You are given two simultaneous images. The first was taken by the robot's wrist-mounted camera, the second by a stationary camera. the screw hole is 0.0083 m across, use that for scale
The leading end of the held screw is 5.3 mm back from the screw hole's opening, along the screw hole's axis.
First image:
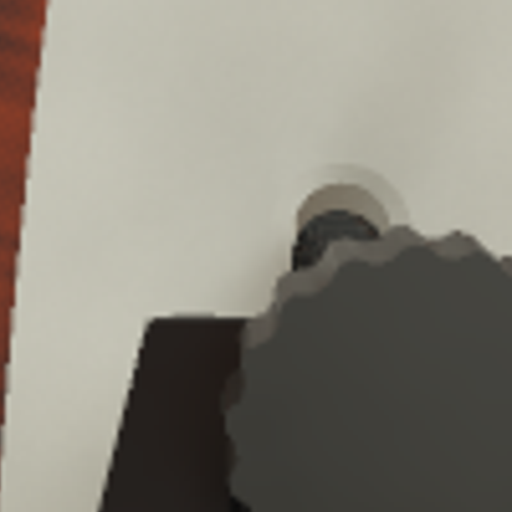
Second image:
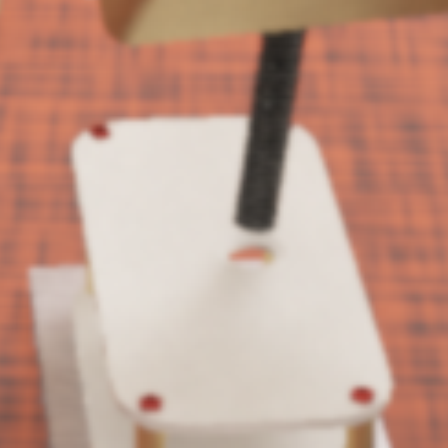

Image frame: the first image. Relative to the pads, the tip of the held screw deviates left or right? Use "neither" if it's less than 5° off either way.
left

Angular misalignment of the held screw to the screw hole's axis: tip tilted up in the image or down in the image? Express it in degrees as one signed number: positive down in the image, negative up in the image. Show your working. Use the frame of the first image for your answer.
Tip at (338, 255)
50 mm back along its center line: (417, 426)
If it were straight, that would be at (279, 489)
The difference has a component of 59.8 px up in the image
At about 18.56 px/mm, that's 59.8 / 18.56 = 3.2 mm
Its tail end leans asin(3.2 / 50) = 4° that way, so its tip points down in the image
=> +4

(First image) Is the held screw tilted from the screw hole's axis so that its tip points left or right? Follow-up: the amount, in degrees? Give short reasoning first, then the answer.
Tip at (338, 255)
50 mm back along its center line: (417, 426)
If it were straight, that would be at (279, 489)
The difference has a component of 138.6 px right
At about 19.99 px/mm, that's 138.6 / 19.99 = 6.9 mm
Its tail end leans asin(6.9 / 50) = 8° that way, so its tip points left
=> left, 8°
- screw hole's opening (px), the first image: (341, 233)
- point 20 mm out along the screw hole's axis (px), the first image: (325, 293)
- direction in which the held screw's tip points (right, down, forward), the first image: [-0.14, -0.12, 0.98]
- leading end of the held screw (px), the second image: (253, 225)
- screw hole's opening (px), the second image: (251, 250)
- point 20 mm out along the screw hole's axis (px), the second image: (254, 146)
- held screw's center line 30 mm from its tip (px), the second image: (279, 62)
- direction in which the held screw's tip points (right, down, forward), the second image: [-0.13, 0.94, 0.31]
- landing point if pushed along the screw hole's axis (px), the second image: (252, 252)
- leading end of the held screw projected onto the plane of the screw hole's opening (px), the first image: (341, 241)

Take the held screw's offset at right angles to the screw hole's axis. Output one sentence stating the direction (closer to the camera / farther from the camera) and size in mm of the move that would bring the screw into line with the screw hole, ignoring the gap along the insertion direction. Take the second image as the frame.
Move it 0.7 mm farther from the camera.

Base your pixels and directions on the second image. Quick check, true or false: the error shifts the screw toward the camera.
True

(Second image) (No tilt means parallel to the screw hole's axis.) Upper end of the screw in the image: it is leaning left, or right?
right

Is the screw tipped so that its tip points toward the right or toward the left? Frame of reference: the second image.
Its tip points toward the left.
